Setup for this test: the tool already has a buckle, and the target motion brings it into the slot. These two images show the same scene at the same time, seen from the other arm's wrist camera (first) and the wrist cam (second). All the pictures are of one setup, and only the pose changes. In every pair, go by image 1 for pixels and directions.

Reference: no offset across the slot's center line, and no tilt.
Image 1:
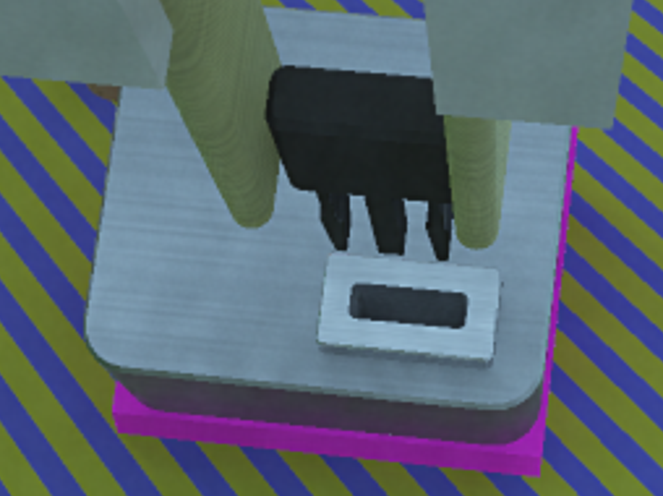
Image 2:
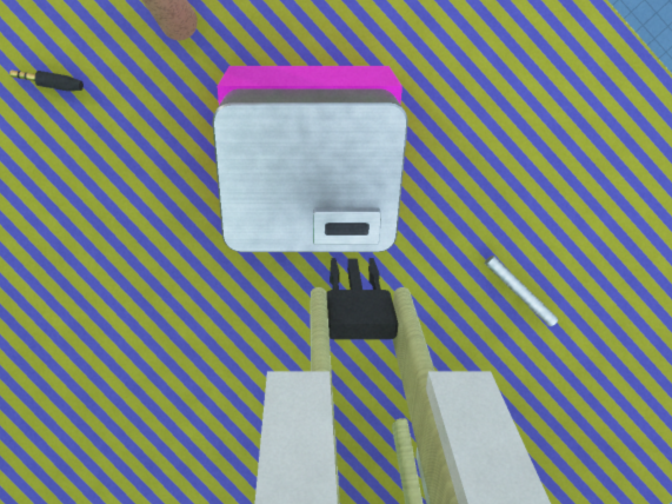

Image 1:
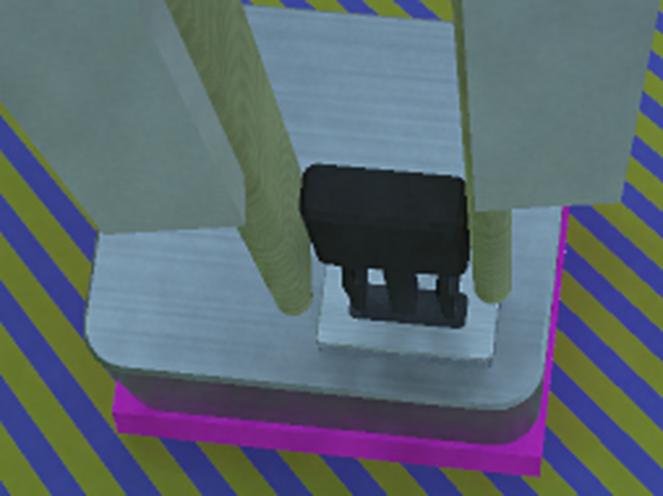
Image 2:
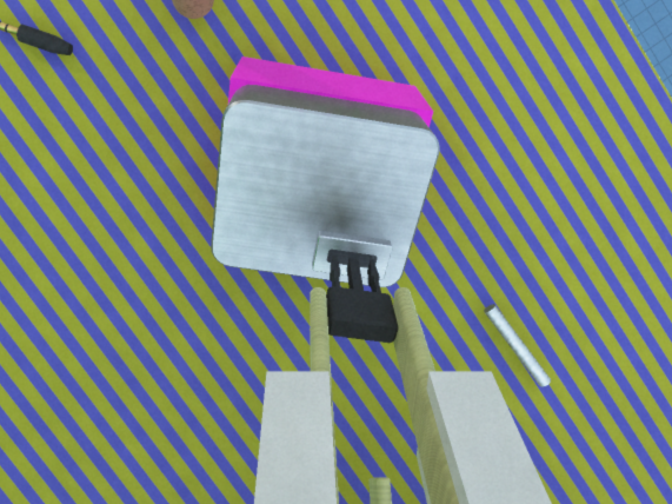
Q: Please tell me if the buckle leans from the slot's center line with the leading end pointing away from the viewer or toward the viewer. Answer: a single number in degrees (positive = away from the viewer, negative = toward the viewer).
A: 0

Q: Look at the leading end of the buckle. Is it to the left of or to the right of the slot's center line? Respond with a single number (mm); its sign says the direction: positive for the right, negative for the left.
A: -0.2

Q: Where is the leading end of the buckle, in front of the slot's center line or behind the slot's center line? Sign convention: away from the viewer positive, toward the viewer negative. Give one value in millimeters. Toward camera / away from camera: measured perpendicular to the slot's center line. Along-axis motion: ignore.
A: -0.1

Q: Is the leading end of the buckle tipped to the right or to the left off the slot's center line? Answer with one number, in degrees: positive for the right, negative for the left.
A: 0

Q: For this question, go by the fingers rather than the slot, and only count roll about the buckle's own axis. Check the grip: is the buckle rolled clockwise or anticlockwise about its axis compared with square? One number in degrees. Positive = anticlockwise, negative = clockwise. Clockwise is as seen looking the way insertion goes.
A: -9
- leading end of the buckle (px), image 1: (406,300)
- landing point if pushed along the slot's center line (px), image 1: (407,306)

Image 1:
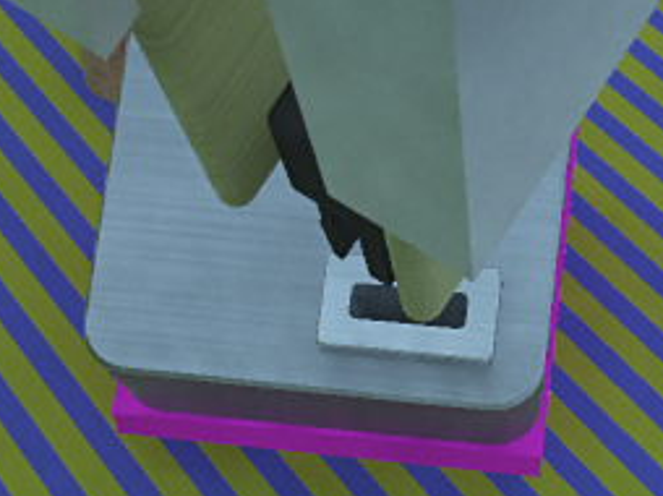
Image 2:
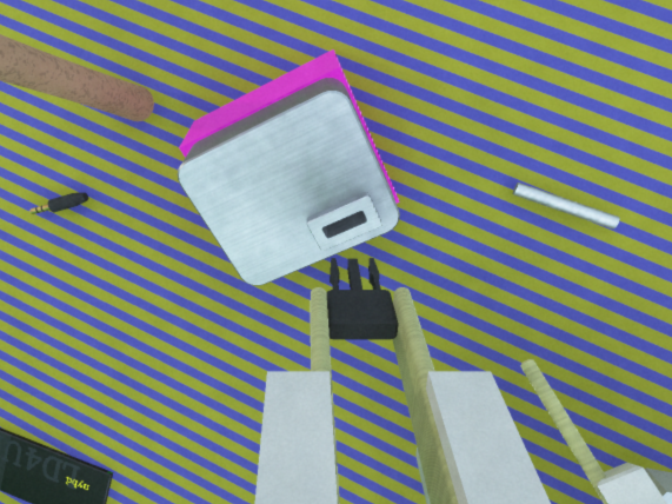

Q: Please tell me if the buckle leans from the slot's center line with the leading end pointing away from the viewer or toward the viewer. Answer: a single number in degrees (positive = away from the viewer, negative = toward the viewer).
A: 0

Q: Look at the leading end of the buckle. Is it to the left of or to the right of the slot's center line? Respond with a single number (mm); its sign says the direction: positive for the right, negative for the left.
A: -1.5

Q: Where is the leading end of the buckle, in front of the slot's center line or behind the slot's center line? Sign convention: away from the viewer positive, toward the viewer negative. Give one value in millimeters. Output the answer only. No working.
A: -3.3

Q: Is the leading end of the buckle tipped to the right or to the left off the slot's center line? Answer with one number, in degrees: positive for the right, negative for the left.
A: 0

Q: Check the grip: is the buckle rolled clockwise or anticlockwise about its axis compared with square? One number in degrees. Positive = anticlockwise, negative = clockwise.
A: 0
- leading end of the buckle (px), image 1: (389,268)
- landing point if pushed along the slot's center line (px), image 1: (403,326)
